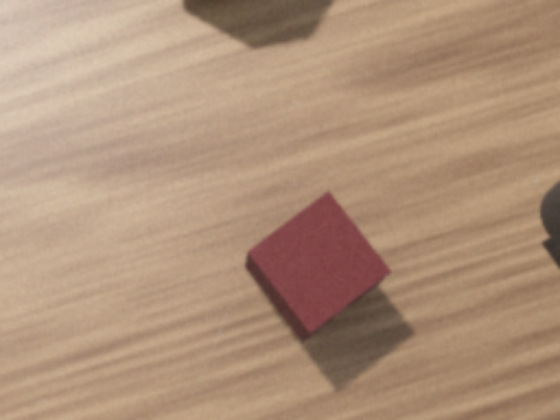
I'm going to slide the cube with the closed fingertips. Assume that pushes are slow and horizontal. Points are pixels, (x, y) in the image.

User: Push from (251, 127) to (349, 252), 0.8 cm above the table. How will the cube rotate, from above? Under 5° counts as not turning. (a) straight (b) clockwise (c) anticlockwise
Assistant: b
